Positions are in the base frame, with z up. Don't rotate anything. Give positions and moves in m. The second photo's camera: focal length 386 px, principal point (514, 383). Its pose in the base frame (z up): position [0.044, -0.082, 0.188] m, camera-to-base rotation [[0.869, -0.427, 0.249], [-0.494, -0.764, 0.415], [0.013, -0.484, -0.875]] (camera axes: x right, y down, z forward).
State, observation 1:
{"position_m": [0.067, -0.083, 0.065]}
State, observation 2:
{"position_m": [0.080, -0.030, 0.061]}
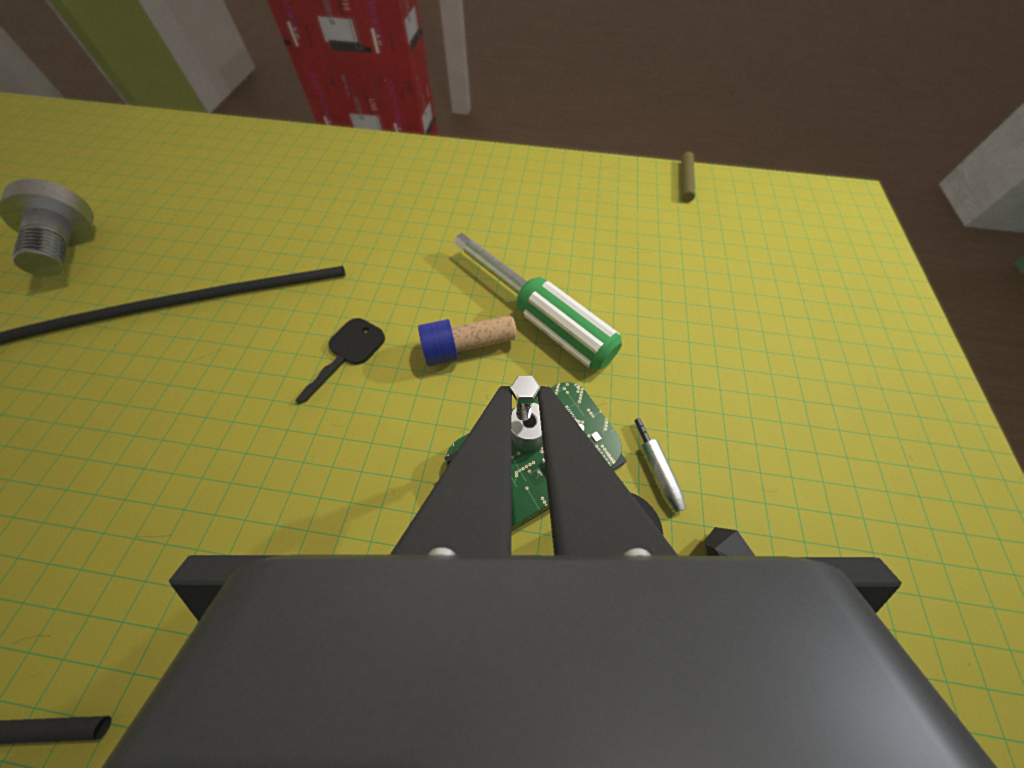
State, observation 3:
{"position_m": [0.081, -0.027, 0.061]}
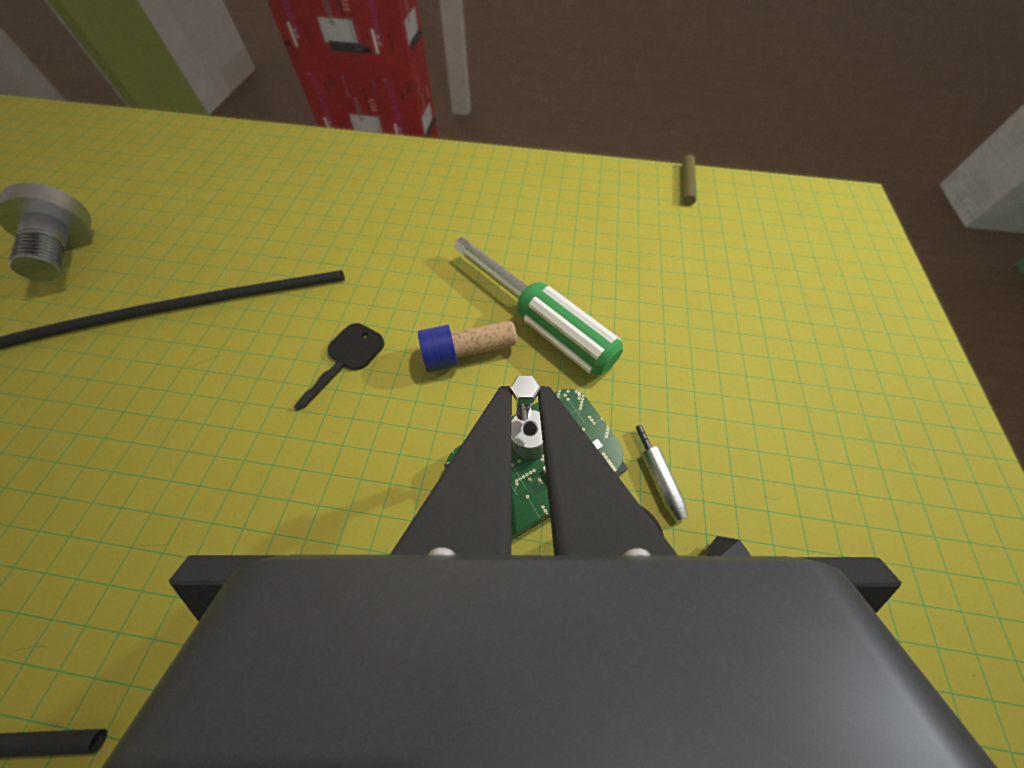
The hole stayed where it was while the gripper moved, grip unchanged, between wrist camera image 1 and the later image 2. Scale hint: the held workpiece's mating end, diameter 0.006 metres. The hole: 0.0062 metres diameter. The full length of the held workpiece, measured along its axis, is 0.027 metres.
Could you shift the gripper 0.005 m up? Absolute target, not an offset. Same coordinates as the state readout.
[0.081, -0.027, 0.066]
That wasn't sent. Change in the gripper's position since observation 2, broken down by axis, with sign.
[0.001, 0.003, 0.000]
